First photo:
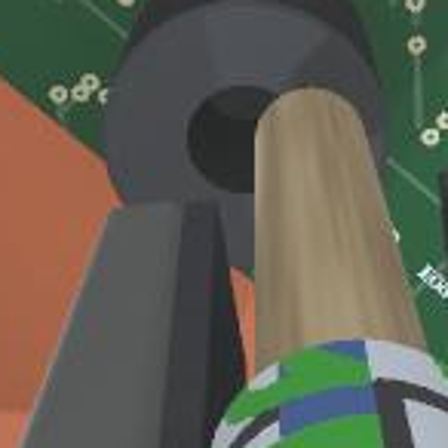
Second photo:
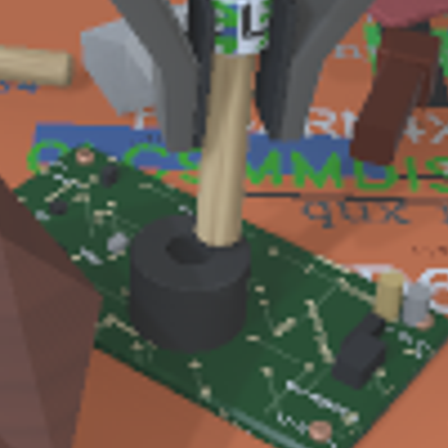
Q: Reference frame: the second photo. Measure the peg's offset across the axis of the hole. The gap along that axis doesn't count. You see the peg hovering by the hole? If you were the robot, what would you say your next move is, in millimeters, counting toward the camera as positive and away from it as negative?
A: +1.9 mm
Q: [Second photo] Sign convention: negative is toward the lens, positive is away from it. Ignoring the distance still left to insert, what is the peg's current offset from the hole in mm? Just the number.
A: 1.9
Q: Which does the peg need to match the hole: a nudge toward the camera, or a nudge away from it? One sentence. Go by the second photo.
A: It needs a nudge toward the camera.
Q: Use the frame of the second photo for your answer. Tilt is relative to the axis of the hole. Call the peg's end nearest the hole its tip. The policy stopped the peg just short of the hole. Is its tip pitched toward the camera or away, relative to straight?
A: Its tip is pitched toward the camera.
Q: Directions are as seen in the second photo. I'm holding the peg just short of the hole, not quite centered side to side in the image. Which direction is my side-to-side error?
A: Rightward.
